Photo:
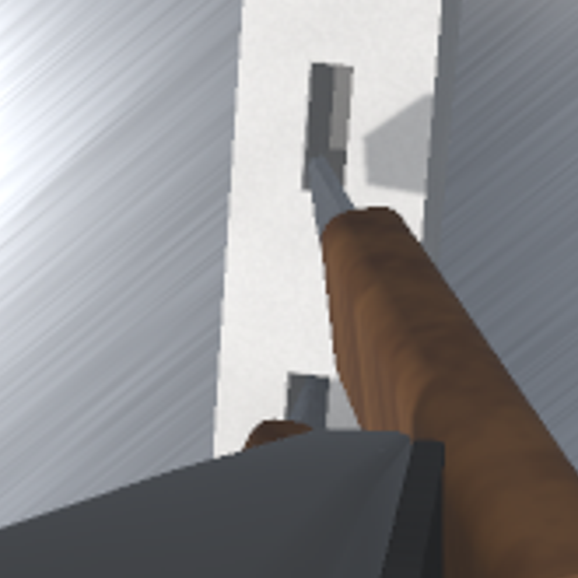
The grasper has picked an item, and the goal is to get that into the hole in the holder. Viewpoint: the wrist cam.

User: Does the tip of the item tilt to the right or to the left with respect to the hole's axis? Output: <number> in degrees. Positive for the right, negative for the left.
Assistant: -16.8

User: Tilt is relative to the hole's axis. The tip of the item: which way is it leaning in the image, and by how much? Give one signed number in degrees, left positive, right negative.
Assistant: 16.8°

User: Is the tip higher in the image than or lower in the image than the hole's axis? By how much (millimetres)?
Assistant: 6 mm lower

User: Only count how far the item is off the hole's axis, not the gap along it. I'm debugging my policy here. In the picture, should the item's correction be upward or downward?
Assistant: Upward

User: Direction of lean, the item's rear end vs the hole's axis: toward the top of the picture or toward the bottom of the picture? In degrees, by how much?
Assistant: 0.9° down

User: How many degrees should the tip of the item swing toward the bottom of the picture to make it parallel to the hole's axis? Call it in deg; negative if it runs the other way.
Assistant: 0.9

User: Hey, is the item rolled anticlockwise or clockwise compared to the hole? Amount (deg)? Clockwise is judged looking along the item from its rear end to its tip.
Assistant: 10.6° anticlockwise

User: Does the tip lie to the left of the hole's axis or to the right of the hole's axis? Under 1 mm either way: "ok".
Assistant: ok

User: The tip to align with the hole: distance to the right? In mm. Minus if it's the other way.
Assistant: 1

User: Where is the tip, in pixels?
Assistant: (314, 191)

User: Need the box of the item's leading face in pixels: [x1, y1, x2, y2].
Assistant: [308, 166, 320, 215]

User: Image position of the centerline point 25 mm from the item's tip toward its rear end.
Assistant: (346, 251)

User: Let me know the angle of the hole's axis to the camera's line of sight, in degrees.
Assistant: 15.1

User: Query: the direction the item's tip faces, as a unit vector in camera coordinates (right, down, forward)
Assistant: [-0.27, -0.17, 0.95]

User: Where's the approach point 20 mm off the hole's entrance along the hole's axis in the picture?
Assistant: (301, 167)

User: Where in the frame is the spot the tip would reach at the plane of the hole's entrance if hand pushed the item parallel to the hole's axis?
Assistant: (323, 176)
